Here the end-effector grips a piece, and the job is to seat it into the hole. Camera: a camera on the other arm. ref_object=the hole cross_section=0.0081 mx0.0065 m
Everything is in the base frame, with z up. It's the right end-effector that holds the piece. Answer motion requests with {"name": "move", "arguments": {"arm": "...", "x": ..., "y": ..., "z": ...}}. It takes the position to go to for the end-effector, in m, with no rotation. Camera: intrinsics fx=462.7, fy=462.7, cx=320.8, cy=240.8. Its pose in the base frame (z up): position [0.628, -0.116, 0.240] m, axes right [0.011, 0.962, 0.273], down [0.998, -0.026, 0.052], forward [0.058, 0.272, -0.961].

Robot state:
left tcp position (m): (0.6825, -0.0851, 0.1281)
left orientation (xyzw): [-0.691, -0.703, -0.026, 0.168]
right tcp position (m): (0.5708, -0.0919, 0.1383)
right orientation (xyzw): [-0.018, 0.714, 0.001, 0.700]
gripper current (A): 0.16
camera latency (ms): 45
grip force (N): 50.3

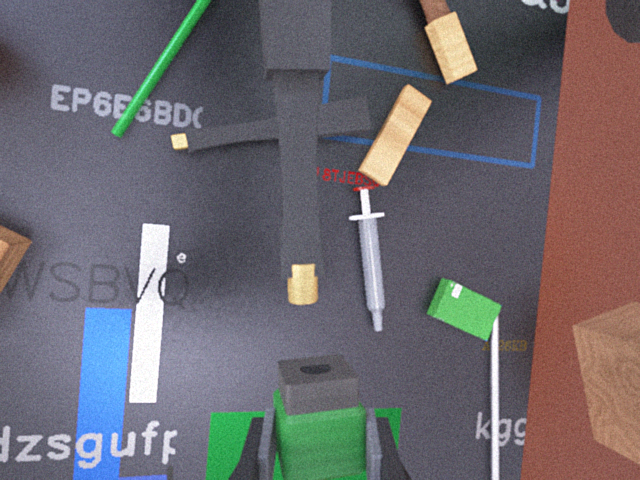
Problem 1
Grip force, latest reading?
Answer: 50.3 N

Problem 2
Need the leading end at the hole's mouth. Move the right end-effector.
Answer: {"name": "move", "arguments": {"arm": "right", "x": 0.5888, "y": -0.0881, "z": 0.1351}}

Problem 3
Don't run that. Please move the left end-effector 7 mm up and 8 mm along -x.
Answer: {"name": "move", "arguments": {"arm": "left", "x": 0.6745, "y": -0.0851, "z": 0.1351}}
